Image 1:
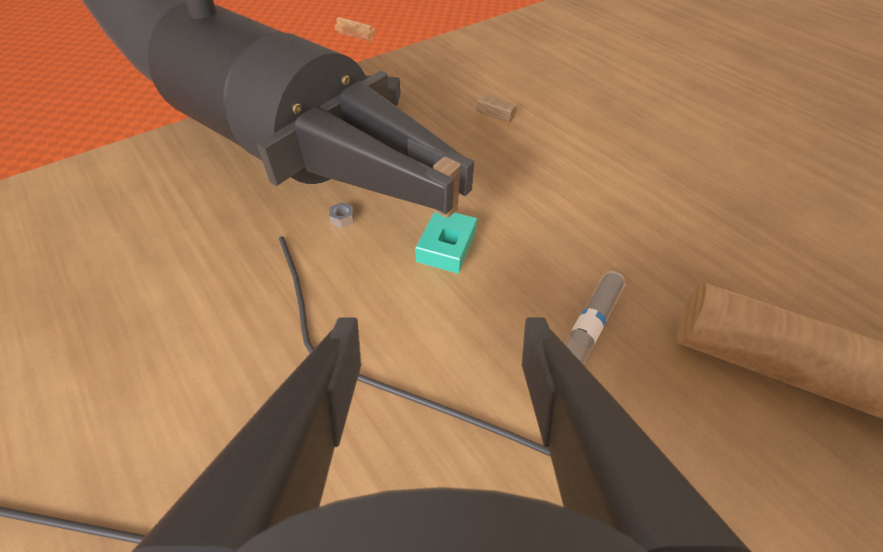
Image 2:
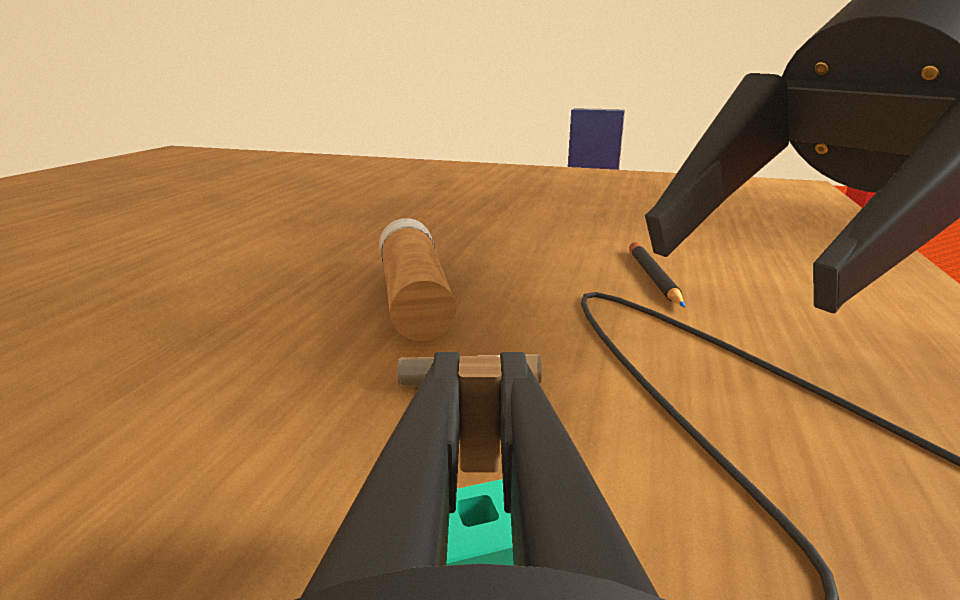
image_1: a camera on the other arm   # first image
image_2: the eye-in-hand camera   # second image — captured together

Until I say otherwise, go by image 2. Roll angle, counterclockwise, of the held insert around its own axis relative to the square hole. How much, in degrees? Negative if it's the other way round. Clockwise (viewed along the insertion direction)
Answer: -17
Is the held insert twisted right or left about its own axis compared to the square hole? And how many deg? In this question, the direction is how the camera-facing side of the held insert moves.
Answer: 17° left
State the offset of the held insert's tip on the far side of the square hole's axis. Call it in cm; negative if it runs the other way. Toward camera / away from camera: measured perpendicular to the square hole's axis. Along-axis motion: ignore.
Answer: -0.24
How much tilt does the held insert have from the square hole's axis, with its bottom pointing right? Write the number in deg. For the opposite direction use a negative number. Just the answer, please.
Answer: 0
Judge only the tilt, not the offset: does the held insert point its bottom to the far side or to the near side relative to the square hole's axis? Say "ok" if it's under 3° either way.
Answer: ok
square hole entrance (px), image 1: [449, 236]
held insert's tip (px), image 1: [445, 209]
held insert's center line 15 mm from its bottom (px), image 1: [446, 185]
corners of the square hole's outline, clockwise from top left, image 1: [443, 227], [461, 232], [455, 245], [437, 240]
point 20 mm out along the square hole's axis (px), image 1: [450, 208]
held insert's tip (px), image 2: [479, 459]
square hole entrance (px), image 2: [477, 510]
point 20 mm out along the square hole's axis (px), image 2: [477, 449]
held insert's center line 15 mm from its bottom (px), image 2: [479, 409]
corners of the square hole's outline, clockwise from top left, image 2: [453, 501], [489, 493], [500, 519], [464, 528]
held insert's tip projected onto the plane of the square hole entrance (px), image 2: [479, 516]
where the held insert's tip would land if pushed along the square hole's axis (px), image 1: [444, 235]
